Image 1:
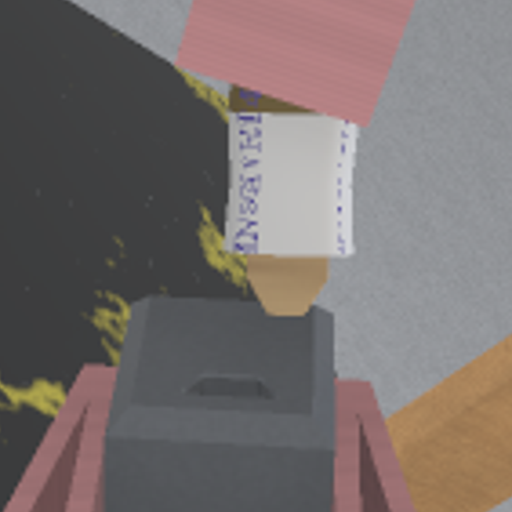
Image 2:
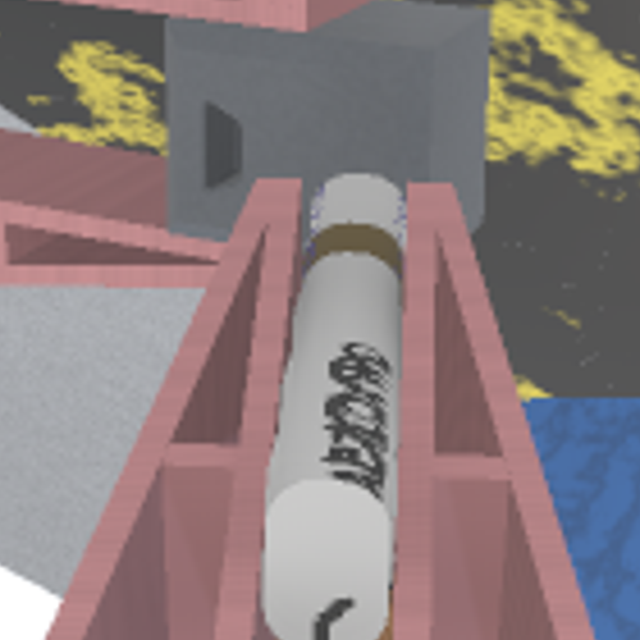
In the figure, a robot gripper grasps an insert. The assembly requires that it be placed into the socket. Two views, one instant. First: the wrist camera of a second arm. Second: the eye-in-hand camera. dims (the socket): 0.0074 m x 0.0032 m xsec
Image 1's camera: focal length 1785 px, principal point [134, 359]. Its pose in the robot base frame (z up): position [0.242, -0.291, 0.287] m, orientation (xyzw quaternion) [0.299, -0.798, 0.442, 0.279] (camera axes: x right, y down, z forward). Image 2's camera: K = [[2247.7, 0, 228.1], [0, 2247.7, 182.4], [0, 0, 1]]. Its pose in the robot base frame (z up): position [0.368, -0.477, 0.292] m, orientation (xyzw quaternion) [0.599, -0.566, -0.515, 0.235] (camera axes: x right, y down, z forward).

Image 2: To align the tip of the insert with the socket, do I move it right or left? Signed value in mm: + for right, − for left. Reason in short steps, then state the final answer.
Tip at [360, 222], socket at [222, 149]
Gap along the axis ≈ 0.4 mm
Pushed straight in, it lands at [362, 220]
Its miss has a component of 141.7 px right
Scale that way ≈ 11.62 px/mm
Offset = 141.7 / 11.62 = 12.2 mm
Final answer: -12.2
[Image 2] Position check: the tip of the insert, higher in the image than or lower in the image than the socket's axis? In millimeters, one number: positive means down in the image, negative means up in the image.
+4.3
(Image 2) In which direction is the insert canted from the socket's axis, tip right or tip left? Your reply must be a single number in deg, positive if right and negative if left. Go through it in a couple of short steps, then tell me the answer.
Tip at [360, 222]
50 mm back along its center line: [334, 489]
If it were straight, that would be at [53, 469]
The difference has a component of 264.6 px right
At about 15.64 px/mm, that's 264.6 / 15.64 = 16.9 mm
Its tail end leans asin(16.9 / 50) = 20° that way, so its tip points left
Final answer: -20
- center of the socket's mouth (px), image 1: [230, 385]
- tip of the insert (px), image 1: [285, 314]
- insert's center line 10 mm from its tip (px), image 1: [289, 201]
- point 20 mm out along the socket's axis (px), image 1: [240, 161]
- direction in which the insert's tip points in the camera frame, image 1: [-0.02, 0.99, 0.17]
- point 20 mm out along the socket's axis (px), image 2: [107, 222]
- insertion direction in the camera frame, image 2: [0.42, -0.28, 0.86]
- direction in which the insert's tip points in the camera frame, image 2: [0.09, -0.29, 0.95]
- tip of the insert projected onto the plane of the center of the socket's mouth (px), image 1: [285, 318]
